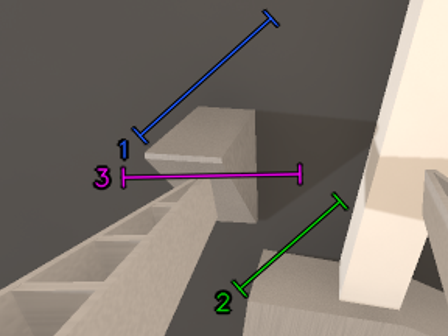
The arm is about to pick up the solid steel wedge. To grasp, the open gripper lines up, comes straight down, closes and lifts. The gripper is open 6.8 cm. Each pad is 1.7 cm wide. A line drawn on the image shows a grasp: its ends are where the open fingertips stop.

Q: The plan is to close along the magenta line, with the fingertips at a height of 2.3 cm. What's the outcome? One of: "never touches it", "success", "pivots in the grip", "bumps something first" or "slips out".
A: success
